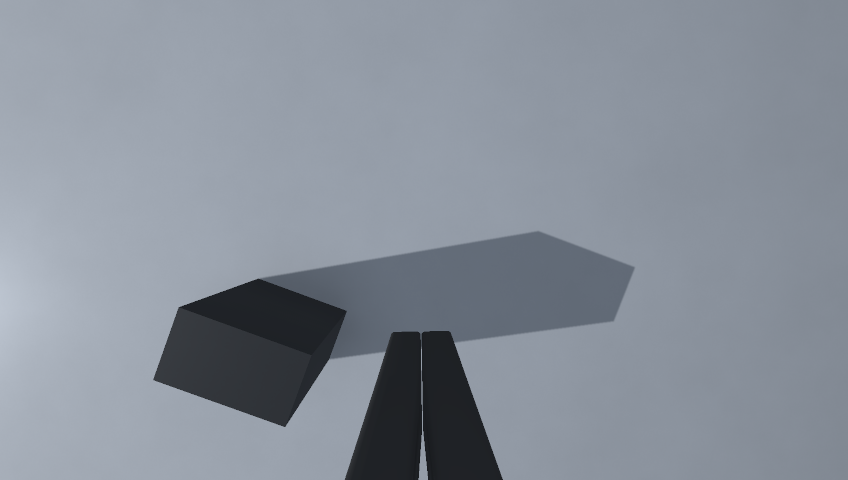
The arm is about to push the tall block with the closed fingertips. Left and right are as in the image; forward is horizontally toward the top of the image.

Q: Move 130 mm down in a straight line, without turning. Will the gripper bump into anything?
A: No.
